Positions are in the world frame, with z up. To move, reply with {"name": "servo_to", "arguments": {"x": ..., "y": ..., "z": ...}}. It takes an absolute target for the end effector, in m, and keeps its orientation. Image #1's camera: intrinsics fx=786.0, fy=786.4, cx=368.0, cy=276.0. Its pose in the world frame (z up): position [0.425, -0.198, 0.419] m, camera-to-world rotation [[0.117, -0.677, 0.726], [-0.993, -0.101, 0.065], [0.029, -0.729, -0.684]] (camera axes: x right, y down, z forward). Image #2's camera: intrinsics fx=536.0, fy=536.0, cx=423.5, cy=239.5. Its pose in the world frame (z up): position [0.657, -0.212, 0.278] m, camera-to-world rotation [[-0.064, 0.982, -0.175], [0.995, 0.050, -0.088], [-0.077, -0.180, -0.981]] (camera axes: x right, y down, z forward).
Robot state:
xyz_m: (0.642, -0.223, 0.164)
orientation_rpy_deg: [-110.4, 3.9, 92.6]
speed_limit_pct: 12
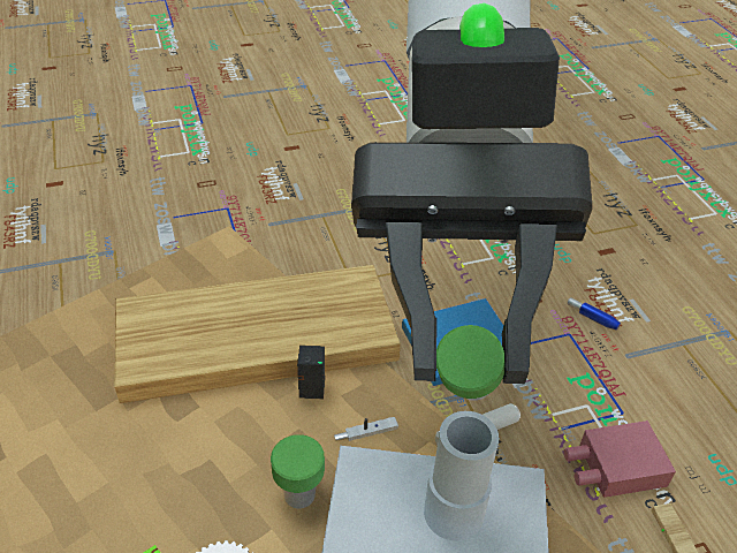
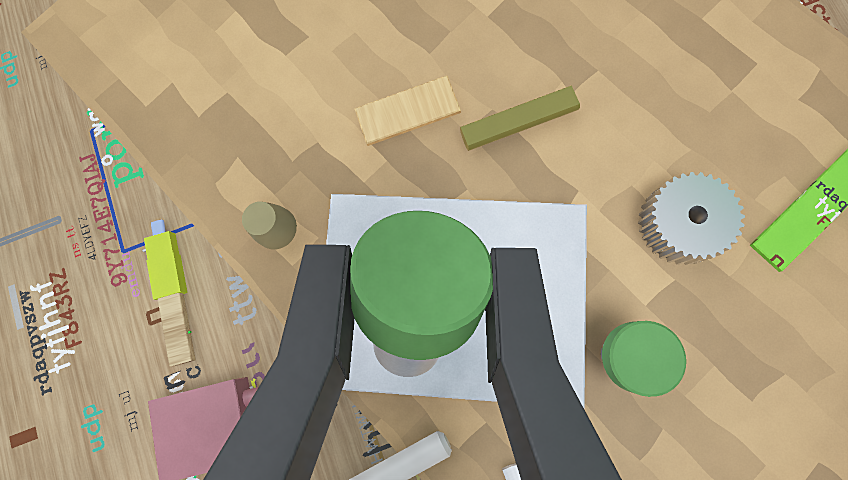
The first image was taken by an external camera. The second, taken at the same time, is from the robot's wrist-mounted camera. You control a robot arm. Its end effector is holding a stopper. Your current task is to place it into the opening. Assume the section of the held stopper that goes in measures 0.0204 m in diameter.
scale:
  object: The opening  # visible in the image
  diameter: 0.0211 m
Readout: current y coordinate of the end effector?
-0.223
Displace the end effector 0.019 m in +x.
{"name": "servo_to", "arguments": {"x": 0.661, "y": -0.223, "z": 0.164}}
